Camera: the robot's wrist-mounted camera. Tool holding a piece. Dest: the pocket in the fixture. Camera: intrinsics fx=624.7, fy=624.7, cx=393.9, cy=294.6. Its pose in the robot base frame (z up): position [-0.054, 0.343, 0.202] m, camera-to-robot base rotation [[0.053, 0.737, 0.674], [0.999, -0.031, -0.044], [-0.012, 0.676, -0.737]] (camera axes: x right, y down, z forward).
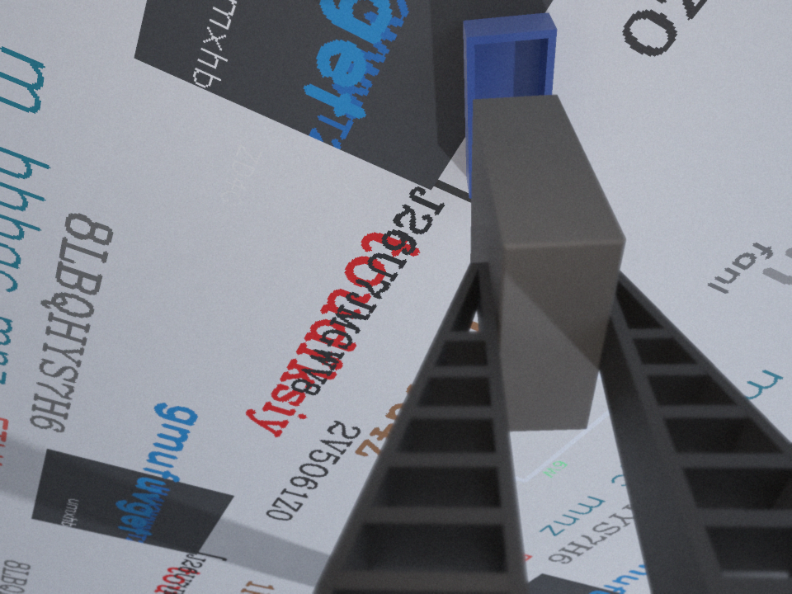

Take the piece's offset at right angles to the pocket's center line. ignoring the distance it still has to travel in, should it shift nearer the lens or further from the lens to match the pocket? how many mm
further from the lens, 4 mm
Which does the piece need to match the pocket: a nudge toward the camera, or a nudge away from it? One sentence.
It needs a nudge away from the camera.
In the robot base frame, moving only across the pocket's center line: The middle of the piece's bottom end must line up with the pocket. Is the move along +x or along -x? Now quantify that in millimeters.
+x, 2 mm
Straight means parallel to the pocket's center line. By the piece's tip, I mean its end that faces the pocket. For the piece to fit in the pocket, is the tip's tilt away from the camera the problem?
Yes
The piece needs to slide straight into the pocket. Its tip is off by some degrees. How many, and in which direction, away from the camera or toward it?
3 degrees, away from the camera.
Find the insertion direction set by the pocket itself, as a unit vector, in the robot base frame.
[0.00, 0.00, -1.00]
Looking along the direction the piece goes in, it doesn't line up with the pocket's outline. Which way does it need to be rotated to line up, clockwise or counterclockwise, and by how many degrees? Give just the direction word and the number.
counterclockwise 2
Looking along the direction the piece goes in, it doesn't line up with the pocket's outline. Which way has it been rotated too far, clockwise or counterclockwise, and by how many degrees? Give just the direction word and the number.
clockwise 2
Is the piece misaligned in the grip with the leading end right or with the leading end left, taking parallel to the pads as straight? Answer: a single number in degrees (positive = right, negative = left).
-2
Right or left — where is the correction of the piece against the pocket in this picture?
Right
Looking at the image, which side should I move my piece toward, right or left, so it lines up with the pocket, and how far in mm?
Right, 4 mm
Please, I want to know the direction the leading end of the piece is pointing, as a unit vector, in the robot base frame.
[0.05, 0.00, -1.00]
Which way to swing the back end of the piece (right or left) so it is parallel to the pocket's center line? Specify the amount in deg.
Left, 1°
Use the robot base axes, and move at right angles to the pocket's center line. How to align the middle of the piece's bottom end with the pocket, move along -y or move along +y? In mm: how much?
+y, 5 mm
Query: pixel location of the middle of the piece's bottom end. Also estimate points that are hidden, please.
(509, 186)
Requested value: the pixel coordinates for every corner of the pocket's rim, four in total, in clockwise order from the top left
(474, 44), (548, 38), (538, 187), (475, 192)
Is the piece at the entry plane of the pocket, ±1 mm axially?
No
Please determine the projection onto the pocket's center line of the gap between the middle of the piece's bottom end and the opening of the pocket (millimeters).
42 mm
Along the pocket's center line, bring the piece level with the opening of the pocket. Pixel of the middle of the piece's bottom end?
(493, 116)
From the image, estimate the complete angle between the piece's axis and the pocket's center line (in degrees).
3°
